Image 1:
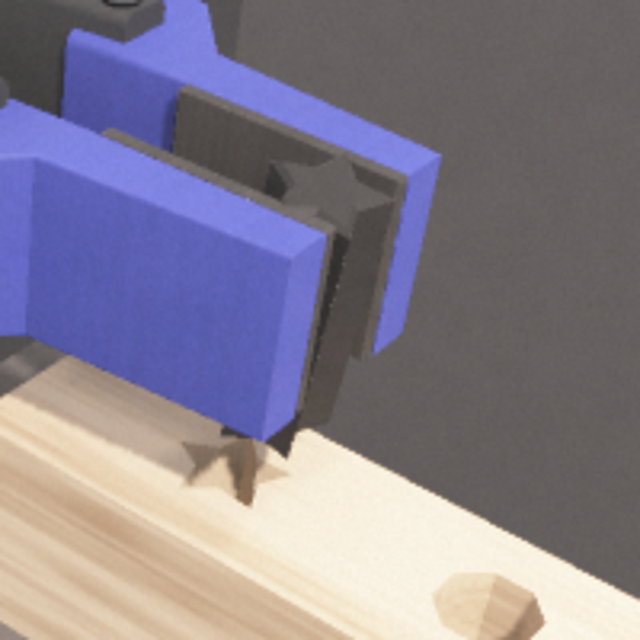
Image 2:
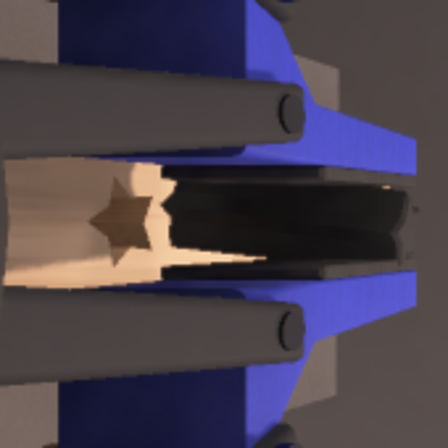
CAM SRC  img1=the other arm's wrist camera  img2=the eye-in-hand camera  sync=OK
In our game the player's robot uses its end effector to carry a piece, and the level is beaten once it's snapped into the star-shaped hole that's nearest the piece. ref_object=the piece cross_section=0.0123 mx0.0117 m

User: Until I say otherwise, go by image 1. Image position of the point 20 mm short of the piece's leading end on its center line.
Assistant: (303, 281)

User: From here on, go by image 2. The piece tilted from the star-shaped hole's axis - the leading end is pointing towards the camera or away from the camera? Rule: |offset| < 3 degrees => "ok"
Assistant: Towards

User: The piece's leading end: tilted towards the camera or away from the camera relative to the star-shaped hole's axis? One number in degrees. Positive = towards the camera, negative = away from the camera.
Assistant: 8

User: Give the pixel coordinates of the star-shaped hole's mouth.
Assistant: (124, 222)

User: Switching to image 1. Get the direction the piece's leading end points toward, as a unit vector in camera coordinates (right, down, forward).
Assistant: [-0.07, 0.58, 0.81]

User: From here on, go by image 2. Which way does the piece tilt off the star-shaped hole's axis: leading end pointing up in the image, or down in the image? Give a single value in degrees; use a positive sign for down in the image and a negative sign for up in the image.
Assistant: -8

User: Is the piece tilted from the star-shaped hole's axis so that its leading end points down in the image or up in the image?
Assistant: Up

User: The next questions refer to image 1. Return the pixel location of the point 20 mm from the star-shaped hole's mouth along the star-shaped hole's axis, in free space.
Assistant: (254, 313)

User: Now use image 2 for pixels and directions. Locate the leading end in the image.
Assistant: (180, 204)

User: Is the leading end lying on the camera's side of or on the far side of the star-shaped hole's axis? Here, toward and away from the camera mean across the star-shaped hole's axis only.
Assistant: Far side

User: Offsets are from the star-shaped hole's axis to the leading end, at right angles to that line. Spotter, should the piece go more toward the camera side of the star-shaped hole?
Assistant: Yes

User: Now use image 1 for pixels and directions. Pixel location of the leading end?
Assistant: (268, 419)

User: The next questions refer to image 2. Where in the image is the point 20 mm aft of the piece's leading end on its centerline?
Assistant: (326, 222)

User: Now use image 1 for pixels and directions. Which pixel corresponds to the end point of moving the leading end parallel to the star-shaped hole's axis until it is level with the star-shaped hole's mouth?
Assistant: (260, 466)

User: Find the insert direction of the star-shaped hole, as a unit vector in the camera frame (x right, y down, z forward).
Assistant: [-0.05, 0.72, 0.69]

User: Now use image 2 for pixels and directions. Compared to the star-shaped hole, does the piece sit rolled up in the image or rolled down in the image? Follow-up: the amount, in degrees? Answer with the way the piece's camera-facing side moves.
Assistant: 1 degree down

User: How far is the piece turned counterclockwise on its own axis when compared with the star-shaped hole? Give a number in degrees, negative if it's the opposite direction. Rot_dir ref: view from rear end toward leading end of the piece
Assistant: 1

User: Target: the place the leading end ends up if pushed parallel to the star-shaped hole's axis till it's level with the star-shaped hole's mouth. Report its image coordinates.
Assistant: (135, 204)

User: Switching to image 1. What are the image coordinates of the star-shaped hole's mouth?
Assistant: (230, 468)

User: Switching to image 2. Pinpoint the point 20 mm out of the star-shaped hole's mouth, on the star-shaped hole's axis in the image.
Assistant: (265, 222)

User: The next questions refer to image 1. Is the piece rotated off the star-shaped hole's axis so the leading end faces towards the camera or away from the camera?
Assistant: Away

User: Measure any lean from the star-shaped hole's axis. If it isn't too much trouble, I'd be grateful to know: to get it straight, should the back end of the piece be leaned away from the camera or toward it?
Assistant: Away

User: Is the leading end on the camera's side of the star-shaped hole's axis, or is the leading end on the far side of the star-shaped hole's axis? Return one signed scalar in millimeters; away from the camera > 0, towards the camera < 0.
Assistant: 1.2
